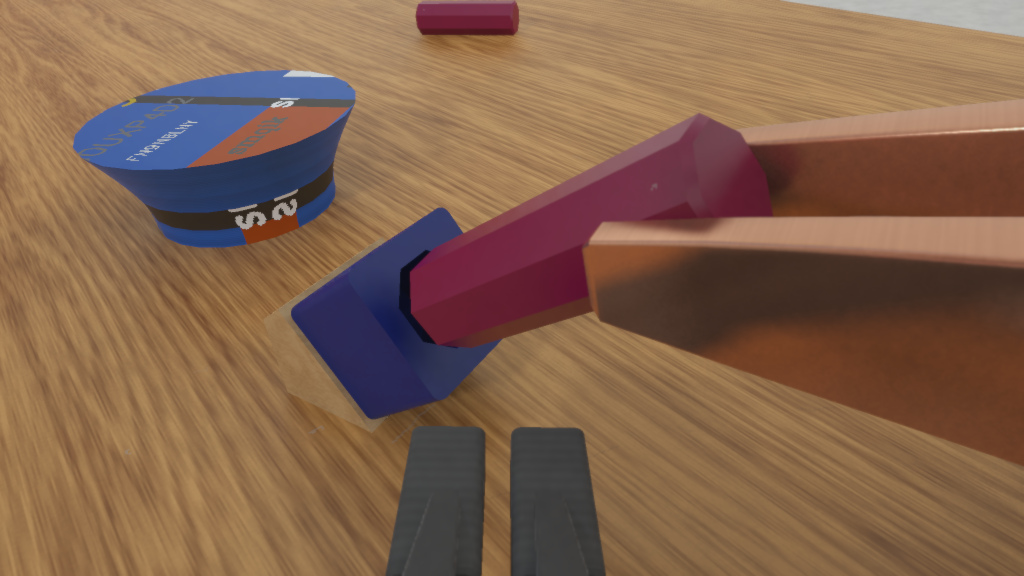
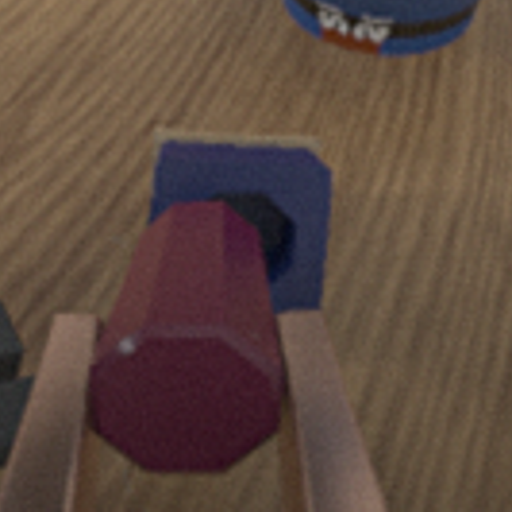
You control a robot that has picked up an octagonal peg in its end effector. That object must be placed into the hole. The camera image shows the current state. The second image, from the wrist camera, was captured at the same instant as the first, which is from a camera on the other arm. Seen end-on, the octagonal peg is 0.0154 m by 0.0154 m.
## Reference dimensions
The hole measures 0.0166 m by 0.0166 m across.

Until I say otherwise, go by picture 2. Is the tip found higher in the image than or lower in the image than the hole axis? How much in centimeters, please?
higher, 0.1 cm
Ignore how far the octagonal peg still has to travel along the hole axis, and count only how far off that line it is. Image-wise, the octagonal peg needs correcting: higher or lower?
Lower
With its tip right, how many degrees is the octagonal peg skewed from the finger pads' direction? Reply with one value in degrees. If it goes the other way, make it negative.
2
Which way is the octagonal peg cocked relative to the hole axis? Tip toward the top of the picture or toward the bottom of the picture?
up
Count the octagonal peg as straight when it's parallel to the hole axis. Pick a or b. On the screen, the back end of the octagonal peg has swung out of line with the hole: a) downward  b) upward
a
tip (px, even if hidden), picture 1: x=449, y=299
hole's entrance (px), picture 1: x=441, y=298
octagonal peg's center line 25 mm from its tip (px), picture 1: x=559, y=255
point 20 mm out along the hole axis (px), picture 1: x=516, y=262
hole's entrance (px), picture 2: x=237, y=244
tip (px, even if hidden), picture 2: x=200, y=252
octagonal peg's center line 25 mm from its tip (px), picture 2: x=194, y=310
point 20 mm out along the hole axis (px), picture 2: x=245, y=279
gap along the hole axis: 0.9 cm
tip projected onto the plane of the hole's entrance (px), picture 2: x=199, y=239
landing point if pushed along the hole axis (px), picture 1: x=419, y=313
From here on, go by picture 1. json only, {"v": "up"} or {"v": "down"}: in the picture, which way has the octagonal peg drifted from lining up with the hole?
{"v": "down"}
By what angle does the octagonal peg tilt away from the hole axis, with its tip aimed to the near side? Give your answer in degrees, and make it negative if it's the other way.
-1
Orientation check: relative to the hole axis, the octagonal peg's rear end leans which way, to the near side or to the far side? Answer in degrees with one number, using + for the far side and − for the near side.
-1
